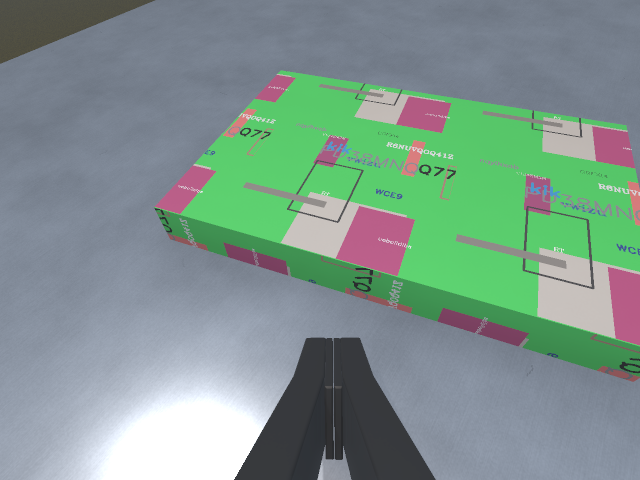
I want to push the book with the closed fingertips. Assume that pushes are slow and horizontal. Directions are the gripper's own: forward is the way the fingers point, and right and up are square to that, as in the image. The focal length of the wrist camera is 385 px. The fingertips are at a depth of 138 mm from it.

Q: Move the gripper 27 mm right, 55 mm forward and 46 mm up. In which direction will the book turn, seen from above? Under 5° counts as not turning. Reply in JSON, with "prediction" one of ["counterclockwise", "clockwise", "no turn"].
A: {"prediction": "no turn"}
